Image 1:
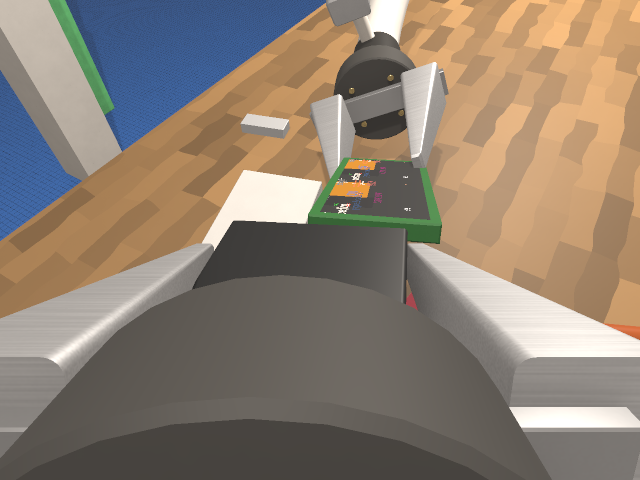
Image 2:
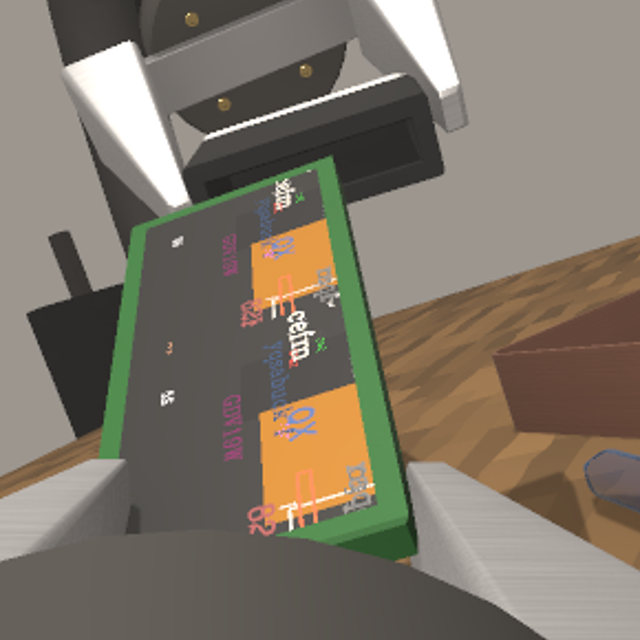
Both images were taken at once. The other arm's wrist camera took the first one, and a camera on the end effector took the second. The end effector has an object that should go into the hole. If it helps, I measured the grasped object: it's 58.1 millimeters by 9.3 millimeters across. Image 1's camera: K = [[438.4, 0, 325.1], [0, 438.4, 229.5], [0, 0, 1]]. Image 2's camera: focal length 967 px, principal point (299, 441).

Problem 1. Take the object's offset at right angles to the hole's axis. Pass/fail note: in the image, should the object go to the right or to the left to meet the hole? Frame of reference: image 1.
To the left

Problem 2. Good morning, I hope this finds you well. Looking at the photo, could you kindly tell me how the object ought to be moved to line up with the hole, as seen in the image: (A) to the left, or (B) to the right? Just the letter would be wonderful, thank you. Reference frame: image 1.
A

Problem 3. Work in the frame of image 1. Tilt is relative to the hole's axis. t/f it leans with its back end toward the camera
false

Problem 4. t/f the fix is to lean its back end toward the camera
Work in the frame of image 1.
true

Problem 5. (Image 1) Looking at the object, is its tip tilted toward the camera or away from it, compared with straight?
toward

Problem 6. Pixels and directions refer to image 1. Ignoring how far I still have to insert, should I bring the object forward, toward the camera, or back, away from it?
I should bring it back.

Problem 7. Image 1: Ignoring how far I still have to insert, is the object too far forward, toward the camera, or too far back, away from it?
It's too far forward.
